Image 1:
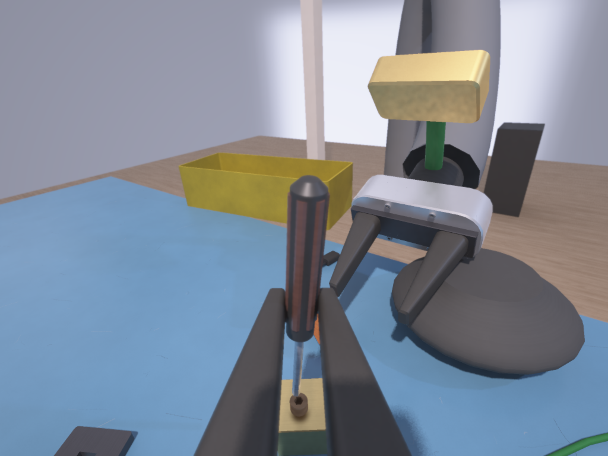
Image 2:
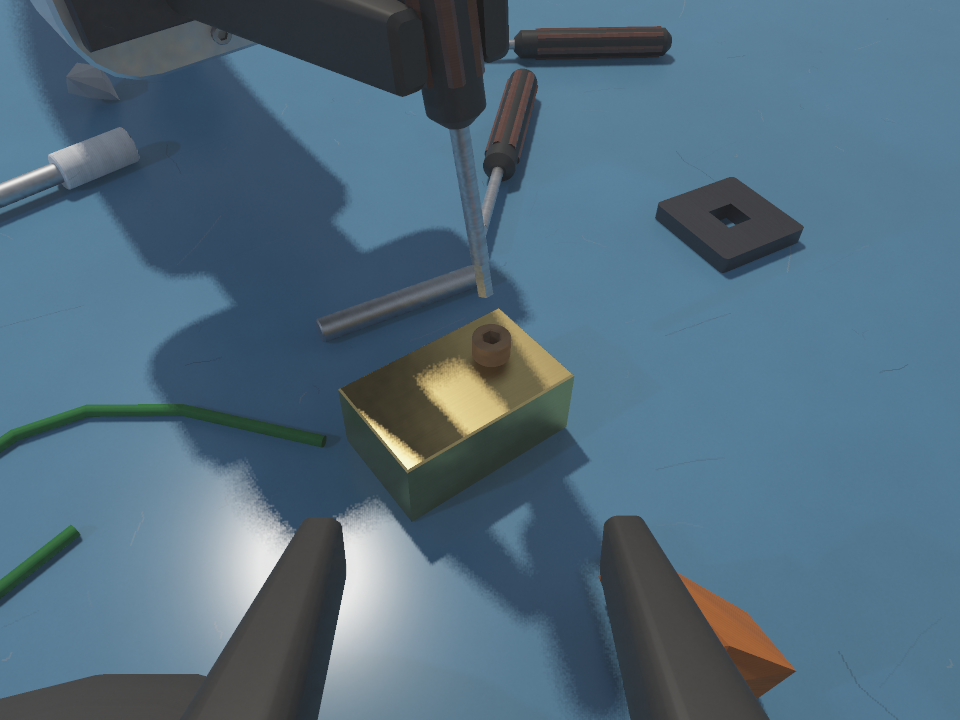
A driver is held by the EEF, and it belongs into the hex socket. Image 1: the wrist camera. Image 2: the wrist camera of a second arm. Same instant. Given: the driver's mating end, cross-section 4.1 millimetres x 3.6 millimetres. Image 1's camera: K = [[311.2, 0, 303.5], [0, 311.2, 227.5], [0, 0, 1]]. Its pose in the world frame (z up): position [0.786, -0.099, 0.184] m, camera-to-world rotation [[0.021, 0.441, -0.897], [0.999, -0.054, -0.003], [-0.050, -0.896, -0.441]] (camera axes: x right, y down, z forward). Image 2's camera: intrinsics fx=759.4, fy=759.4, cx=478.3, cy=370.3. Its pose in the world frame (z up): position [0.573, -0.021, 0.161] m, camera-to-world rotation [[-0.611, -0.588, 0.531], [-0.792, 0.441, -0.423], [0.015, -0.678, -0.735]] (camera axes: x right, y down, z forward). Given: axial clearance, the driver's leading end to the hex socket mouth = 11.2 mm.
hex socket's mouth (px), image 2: [491, 336]
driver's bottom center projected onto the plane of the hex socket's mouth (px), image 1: [297, 407]
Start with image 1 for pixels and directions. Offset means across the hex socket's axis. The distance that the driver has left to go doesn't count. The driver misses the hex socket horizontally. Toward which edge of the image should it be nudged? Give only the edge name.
right
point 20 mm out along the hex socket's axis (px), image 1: [296, 374]
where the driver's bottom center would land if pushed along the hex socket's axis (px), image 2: [484, 326]
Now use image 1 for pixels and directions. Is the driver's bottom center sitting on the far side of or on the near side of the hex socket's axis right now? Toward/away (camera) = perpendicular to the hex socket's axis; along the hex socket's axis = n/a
near side
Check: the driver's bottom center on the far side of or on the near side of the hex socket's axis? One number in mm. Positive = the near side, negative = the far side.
3.7
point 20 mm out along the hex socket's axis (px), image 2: [494, 274]
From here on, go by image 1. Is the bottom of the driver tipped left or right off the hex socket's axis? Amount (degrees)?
left, 5.0°
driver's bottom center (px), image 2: [485, 293]
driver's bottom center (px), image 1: [296, 393]
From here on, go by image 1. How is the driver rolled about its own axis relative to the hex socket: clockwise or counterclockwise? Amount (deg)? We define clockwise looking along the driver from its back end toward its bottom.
0.0°
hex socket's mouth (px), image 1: [298, 400]
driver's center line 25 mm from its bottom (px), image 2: [471, 205]
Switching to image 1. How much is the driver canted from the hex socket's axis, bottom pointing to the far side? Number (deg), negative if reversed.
6.7
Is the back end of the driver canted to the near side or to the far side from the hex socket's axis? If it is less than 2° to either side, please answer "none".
near side
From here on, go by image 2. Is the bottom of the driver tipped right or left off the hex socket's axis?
right
